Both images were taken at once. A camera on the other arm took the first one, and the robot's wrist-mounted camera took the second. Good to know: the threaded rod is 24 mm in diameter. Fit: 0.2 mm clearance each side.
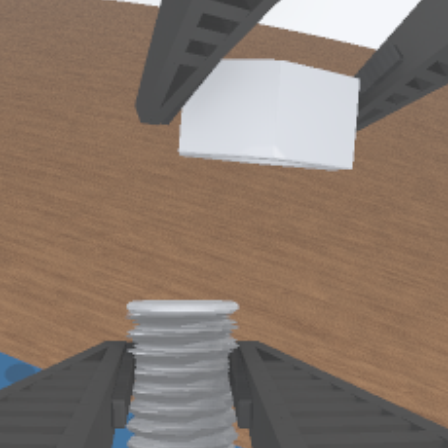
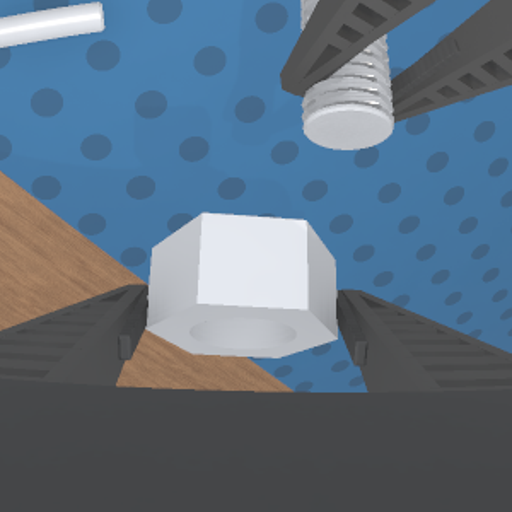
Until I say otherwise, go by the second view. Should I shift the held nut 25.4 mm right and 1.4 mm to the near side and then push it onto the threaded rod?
No. Tilt the held nut's rear end 8.4° to the far side, pivoting on its leading end. Then make that move, and push it straight on.
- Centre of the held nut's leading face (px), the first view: (261, 161)
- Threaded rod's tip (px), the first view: (182, 301)
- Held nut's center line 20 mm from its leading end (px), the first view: (268, 77)
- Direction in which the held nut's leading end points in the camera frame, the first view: [-0.08, 0.98, 0.20]
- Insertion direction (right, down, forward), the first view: [0.00, 1.00, 0.08]
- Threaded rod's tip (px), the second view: (348, 131)
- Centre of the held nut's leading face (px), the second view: (245, 253)
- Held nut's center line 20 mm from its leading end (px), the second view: (243, 333)
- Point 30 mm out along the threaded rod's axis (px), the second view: (351, 244)
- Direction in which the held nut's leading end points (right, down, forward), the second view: [0.02, -0.92, 0.40]
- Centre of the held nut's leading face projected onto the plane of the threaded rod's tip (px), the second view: (249, 133)
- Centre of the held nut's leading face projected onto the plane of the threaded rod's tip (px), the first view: (261, 298)
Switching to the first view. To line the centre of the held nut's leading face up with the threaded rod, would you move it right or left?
Left
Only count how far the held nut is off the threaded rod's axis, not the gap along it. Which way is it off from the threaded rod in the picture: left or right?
Right
